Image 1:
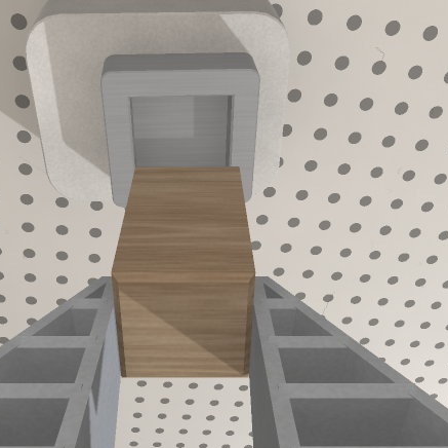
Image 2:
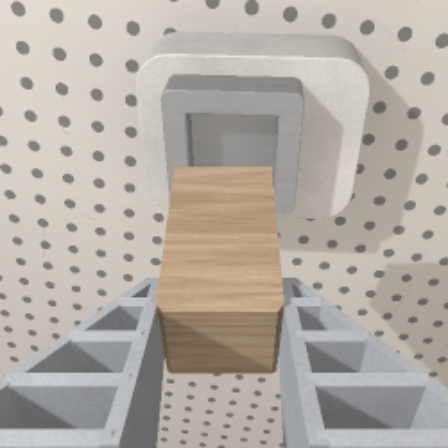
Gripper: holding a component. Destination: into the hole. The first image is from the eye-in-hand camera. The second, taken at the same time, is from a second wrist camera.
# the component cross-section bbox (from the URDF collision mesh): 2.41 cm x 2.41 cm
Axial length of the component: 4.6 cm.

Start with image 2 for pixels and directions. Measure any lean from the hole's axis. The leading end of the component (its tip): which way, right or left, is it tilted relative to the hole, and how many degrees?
Left, 4°

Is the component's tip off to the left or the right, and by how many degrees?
The left, 4°

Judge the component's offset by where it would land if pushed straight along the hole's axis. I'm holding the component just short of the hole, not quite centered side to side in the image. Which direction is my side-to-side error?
Leftward.

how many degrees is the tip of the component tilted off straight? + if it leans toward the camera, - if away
+6°

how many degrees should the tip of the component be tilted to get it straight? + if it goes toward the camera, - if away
-6°

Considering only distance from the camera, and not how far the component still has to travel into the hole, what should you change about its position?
Move it farther from the camera

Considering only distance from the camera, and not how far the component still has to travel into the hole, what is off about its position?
It is too close to the camera
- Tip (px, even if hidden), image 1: (187, 210)
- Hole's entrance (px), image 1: (181, 143)
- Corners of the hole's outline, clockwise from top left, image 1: (129, 98), (232, 96), (228, 184), (136, 187)
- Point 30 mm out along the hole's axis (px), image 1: (186, 202)
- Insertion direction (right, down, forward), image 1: [-0.06, -0.61, 0.79]
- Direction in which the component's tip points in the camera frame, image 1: [0.00, -0.53, 0.85]
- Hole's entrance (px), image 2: (231, 157)
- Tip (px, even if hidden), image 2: (223, 200)
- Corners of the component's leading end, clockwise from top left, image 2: (180, 167), (266, 167), (262, 230), (185, 230)
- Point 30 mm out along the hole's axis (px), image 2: (225, 211)
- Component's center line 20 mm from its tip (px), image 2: (222, 254)
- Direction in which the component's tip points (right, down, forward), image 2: [0.00, -0.71, 0.70]
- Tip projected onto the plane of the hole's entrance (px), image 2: (230, 149)
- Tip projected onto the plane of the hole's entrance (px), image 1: (183, 152)

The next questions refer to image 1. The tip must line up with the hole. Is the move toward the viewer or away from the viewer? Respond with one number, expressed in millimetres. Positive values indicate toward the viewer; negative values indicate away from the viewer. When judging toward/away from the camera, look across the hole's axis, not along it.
3
